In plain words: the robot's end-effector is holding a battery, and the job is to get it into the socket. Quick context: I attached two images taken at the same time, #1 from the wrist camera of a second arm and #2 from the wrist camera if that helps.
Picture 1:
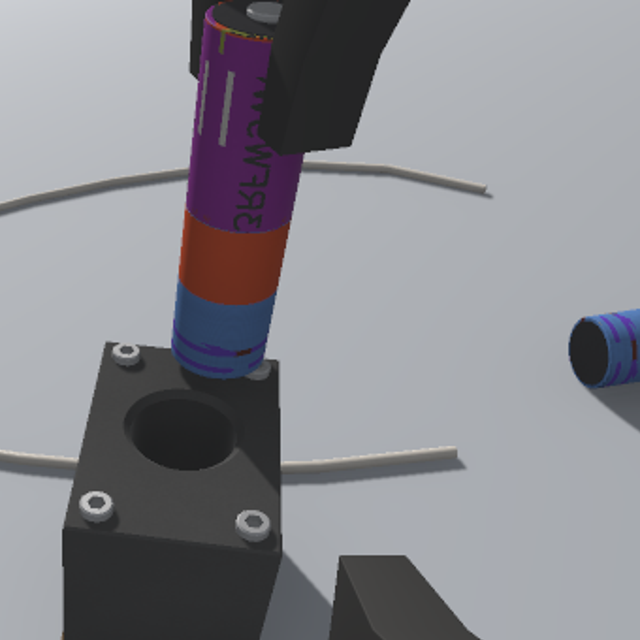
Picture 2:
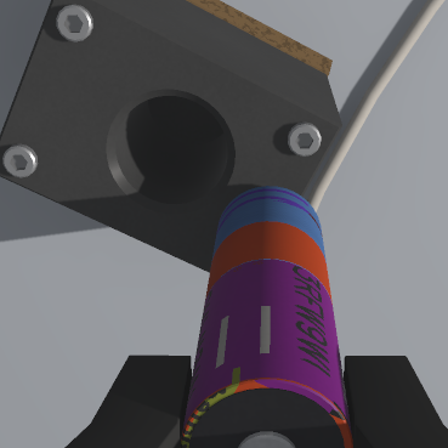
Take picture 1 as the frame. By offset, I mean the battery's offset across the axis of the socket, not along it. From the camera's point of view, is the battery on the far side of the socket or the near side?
The far side

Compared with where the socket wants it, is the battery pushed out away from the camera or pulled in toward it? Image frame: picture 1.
Pushed out

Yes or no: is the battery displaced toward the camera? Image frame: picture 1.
No

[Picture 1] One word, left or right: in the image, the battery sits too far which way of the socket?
right

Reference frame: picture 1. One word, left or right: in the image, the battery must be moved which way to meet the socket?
left

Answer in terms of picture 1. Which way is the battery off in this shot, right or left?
It's off to the right.
